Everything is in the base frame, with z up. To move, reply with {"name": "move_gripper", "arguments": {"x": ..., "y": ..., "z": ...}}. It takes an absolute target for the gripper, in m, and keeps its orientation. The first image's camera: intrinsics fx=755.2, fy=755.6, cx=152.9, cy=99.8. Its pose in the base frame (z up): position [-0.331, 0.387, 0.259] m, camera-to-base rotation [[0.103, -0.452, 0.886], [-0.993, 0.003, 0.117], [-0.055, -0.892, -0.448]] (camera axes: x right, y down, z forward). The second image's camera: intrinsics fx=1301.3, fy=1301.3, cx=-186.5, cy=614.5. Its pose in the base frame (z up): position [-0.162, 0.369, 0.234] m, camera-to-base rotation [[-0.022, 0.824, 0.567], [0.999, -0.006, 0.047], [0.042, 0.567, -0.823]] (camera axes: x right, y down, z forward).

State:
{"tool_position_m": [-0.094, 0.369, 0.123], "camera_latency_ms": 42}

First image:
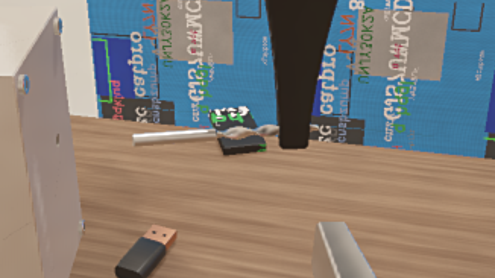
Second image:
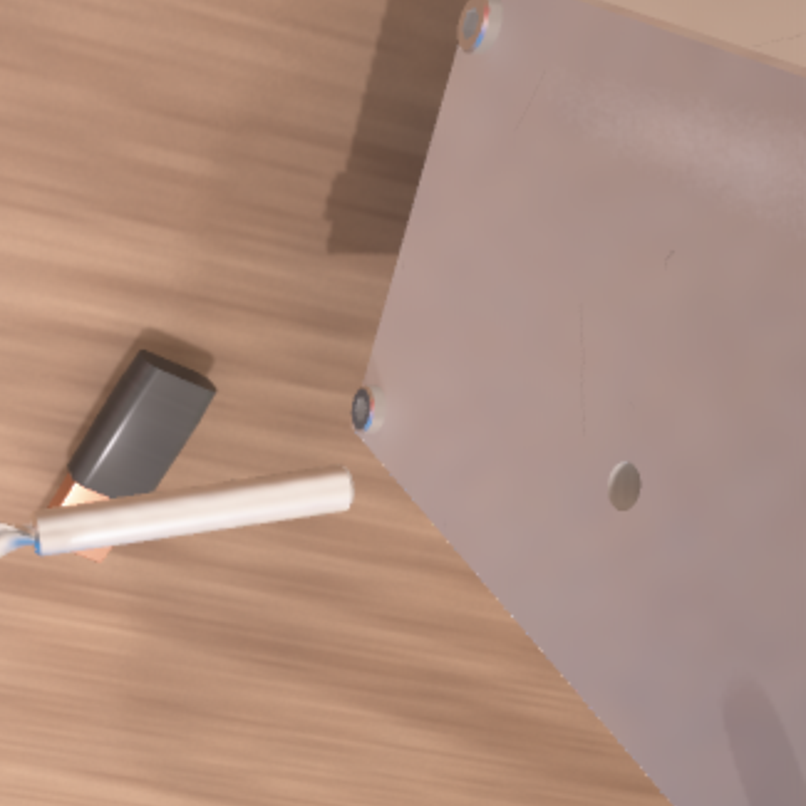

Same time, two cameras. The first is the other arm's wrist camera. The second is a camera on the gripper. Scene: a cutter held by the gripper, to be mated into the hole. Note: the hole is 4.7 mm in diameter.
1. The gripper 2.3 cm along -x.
{"name": "move_gripper", "arguments": {"x": -0.117, "y": 0.369, "z": 0.123}}
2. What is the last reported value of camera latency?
42 ms
